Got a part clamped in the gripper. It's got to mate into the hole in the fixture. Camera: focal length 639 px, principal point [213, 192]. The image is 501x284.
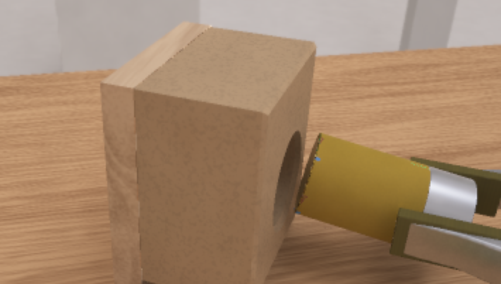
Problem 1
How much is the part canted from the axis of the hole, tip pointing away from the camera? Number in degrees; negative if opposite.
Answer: -13
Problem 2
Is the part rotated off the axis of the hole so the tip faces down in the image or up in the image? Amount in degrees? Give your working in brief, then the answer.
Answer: Tip at [306, 172]
50 mm back along its center line: [430, 211]
If it were straight, that would be at [438, 199]
The difference has a component of 13.2 px down in the image
At about 2.65 px/mm, that's 13.2 / 2.65 = 5.0 mm
Its tail end leans asin(5.0 / 50) = 6° that way, so its tip points up in the image
Final answer: 6° up
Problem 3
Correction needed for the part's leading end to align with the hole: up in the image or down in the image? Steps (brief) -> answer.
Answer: Tip at [306, 172], hole at [287, 181]
Gap along the axis ≈ 5.2 mm
Pushed straight in, it lands at [293, 170]
Its miss has a component of 12.6 px up in the image
Scale that way ≈ 2.58 px/mm
Offset = 12.6 / 2.58 = 4.9 mm
Final answer: Down
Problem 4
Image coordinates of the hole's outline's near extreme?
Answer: [279, 180]
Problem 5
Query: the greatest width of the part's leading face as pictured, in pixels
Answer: 84
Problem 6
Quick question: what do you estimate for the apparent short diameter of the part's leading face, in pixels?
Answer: 6
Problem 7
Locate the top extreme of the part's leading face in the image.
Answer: [319, 132]
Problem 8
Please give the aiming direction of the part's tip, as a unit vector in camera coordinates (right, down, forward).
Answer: [-0.95, -0.30, 0.06]
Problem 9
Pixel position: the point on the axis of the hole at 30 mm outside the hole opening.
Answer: [366, 198]
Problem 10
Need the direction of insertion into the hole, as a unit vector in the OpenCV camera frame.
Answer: [-0.94, -0.21, 0.28]
